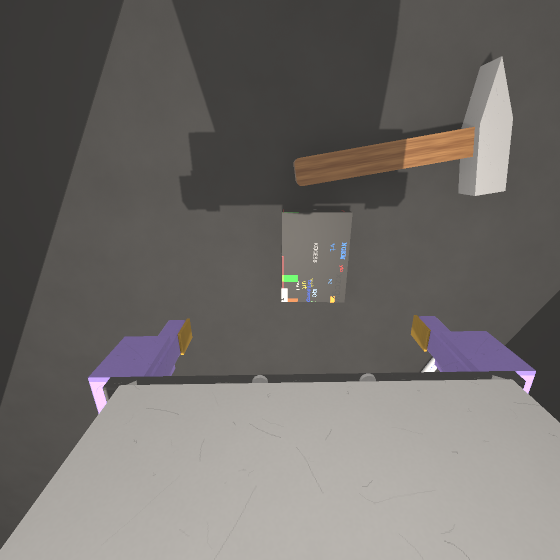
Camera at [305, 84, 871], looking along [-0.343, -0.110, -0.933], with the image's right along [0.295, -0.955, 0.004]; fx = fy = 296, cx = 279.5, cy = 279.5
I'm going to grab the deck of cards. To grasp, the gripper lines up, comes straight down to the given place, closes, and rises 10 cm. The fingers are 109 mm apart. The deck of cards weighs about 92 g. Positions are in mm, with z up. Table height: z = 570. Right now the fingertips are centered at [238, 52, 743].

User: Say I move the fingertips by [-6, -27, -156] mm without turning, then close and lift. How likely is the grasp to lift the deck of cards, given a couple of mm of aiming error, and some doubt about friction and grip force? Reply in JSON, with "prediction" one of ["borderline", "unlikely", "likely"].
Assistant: {"prediction": "borderline"}
